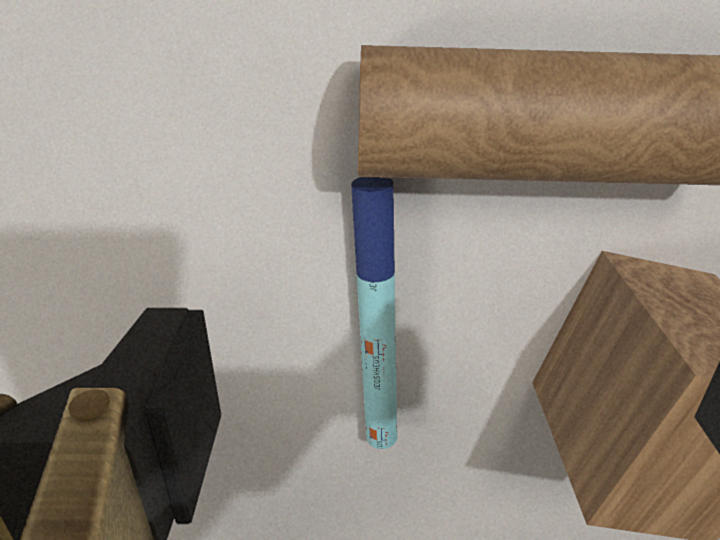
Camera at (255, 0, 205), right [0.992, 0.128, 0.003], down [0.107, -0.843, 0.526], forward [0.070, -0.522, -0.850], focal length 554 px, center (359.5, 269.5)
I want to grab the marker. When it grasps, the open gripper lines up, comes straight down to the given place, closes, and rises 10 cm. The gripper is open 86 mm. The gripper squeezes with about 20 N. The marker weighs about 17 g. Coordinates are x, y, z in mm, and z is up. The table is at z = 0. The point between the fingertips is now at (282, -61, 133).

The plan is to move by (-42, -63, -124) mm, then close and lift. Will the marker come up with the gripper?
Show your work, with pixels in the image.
Open fingertips: (180, 269) and (387, 270)
Their height above the table: 10 mm
Way in: a finger hits the marker at (388, 299).
Answer: No

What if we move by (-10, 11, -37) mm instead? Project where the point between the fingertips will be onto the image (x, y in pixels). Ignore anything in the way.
(401, 207)

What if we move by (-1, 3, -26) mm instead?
(445, 268)

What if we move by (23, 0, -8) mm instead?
(577, 349)
